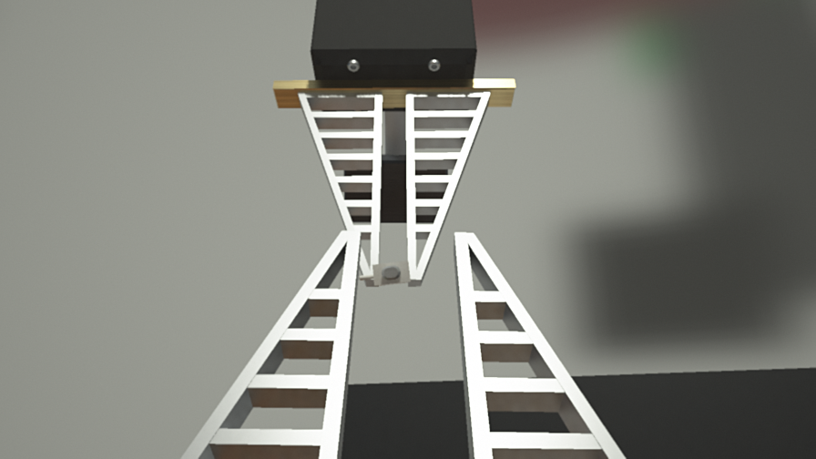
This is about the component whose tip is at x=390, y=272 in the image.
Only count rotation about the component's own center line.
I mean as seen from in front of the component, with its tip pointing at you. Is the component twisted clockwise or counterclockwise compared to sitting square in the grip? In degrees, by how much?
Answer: Counterclockwise, 6 degrees
